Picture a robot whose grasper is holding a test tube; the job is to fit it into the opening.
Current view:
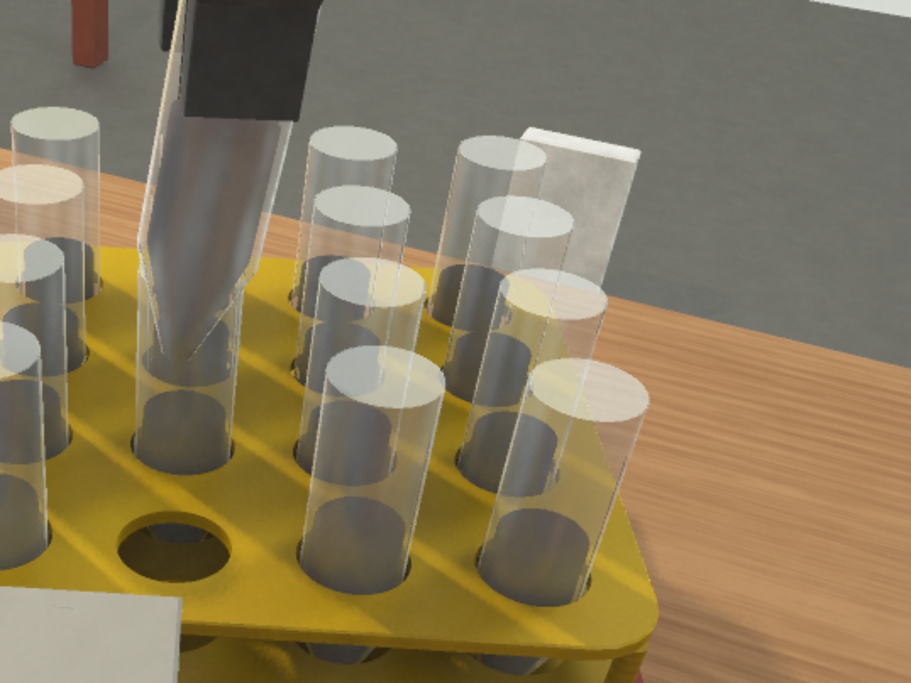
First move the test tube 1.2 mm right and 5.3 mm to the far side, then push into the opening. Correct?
Not yet. That move goes the wrong way. Tilt the test tube's upper end 9° left and 3° to the near side, pivoting on its bottom. Move the test tube 1.2 mm right and 5.3 mm to the near side. Then push it straight in.
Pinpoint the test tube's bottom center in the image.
(176, 354)
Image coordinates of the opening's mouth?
(174, 545)
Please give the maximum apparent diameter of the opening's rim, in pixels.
115
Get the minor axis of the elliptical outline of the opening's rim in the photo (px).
72
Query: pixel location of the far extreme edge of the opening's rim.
(175, 511)
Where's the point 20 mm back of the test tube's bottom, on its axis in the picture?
(200, 241)
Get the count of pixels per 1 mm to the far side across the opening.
3.3
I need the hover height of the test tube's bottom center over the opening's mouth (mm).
37.0
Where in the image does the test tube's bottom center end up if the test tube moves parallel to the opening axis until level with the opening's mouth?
(168, 528)
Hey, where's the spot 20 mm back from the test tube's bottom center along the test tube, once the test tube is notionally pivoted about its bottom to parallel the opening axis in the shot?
(181, 241)
